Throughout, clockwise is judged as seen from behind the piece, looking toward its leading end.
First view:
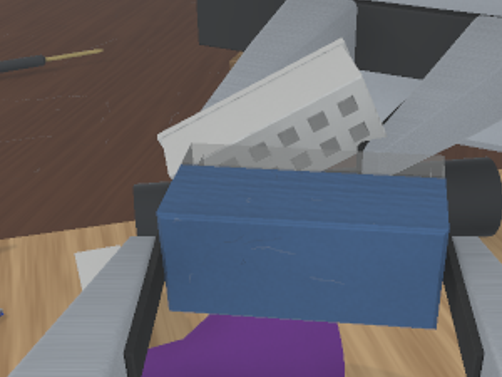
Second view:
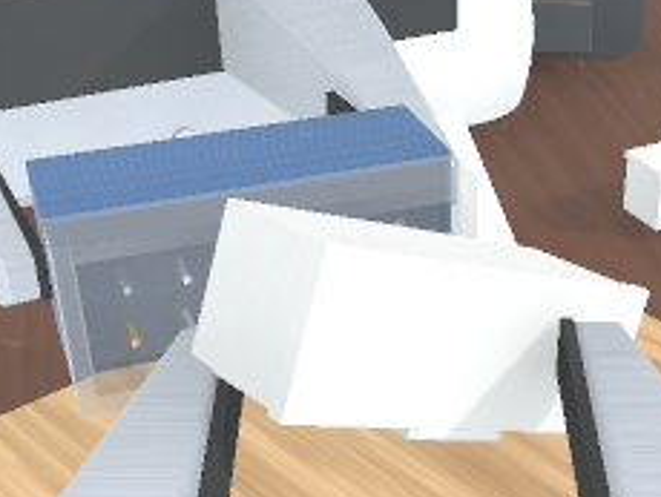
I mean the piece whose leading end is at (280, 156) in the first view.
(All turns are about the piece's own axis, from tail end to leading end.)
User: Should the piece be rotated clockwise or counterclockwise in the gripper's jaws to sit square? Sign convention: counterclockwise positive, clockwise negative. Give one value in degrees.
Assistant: 21

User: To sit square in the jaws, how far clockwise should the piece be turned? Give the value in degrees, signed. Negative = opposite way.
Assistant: -21

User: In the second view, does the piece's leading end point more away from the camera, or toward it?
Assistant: away
